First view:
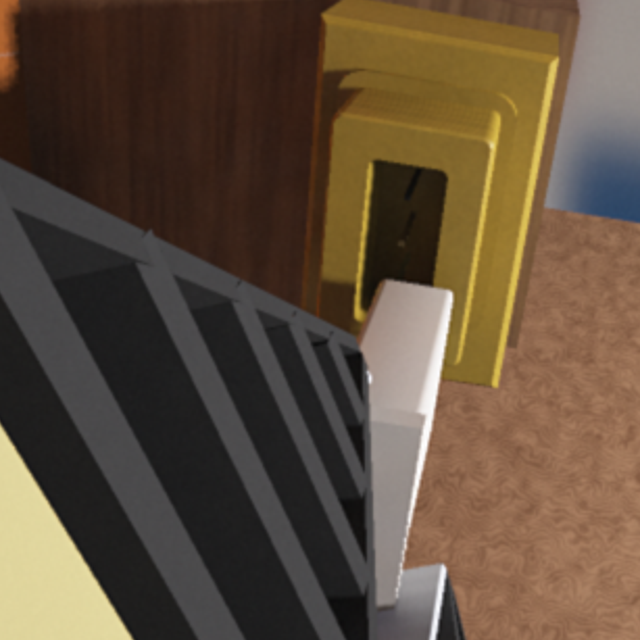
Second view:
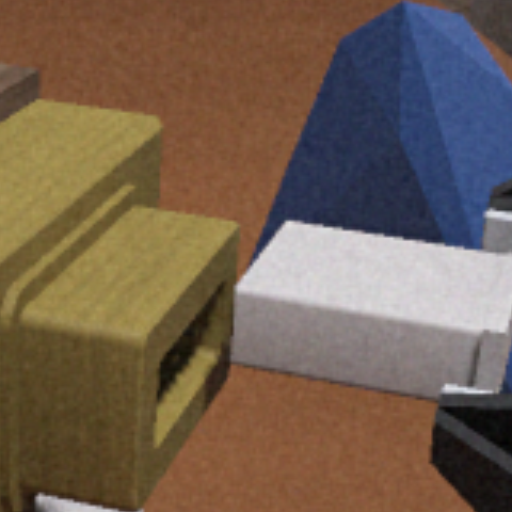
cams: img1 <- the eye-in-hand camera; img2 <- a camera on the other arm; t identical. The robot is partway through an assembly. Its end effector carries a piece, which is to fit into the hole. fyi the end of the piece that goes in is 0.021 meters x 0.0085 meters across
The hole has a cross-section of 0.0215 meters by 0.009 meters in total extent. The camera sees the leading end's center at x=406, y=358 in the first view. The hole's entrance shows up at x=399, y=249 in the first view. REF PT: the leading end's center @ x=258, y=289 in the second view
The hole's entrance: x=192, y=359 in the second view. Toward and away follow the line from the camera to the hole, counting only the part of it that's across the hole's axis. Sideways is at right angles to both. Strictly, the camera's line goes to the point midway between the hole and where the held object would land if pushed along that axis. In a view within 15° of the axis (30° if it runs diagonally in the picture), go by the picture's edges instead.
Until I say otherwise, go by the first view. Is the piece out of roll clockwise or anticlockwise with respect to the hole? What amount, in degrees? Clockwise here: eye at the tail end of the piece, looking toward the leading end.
clockwise, 1 degree
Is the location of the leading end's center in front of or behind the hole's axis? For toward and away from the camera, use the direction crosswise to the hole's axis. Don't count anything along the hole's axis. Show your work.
The first view: leading end at x=406, y=358, hole at x=399, y=249
The second view: leading end at x=258, y=289, hole at x=192, y=359
Let g be the gap along the axis, d the offset away from the first view's camera, and s the offset to the right in the first view
s ≈ 5.0 mm
In the first view it looks 12.0 mm out along the axis: 0.48 g + 0.88 d - 0.05 s = 12.0
In the second view it looks 5.3 mm out along the axis: 0.97 g + 0.23 d - 0.07 s = 5.3
Solving: g = 2.9 mm, d = 12.3 mm
Answer: behind
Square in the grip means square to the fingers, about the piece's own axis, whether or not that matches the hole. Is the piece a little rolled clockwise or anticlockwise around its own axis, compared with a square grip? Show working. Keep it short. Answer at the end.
Across its leading end, its midline runs from x=371, y=353 to x=441, y=364
Square in the fingers, that would run from x=372, y=365 to x=440, y=352
So it's rolled about 24° clockwise
Answer: clockwise
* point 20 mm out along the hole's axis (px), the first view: x=361, y=343
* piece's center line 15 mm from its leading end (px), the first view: x=381, y=442
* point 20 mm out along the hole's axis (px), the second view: x=399, y=398
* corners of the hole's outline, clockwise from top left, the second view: x=226, y=276, x=220, y=357, x=154, y=452, x=158, y=362
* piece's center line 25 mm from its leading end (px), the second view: x=505, y=331
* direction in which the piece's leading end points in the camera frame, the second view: [-0.95, -0.18, 0.24]
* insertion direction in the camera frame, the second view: [-0.95, -0.18, 0.24]
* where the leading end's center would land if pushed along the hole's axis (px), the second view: x=231, y=284
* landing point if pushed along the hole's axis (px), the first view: x=410, y=345
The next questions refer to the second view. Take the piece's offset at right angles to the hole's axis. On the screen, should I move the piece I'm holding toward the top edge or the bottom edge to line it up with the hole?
bottom
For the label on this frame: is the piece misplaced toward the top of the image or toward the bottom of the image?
Top
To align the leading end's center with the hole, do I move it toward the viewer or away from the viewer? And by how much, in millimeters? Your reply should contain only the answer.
toward, 10.7 mm
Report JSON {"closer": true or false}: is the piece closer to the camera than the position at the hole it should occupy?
{"closer": false}
